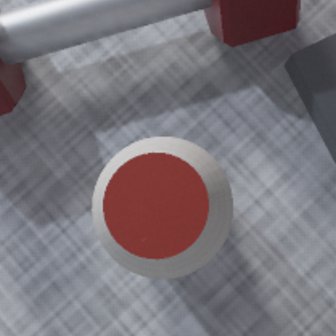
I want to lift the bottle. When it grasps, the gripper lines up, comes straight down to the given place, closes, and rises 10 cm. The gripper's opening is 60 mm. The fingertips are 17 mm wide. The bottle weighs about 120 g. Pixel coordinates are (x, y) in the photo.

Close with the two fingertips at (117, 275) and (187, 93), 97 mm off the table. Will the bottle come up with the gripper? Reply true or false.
true
